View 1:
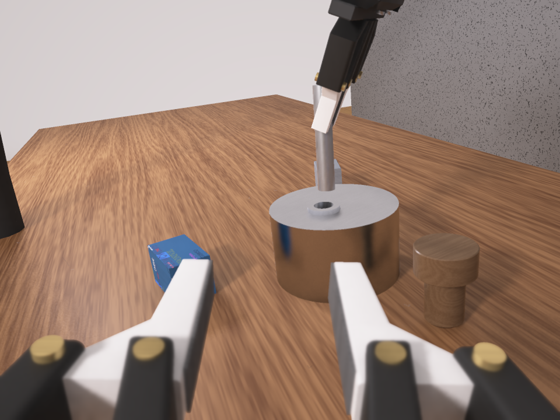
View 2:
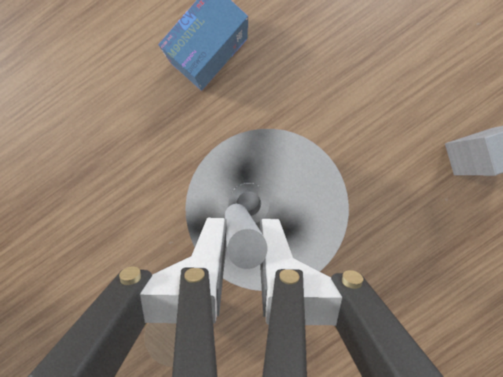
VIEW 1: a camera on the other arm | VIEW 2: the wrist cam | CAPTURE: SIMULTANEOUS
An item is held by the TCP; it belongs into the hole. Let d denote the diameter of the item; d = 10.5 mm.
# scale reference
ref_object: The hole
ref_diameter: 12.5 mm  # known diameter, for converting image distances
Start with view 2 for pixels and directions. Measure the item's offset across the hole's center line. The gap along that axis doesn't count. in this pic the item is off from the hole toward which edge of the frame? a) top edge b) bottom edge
b
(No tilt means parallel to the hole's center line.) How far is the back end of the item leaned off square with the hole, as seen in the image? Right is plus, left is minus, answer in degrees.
4°
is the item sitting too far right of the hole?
no
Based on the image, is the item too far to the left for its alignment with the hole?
Yes
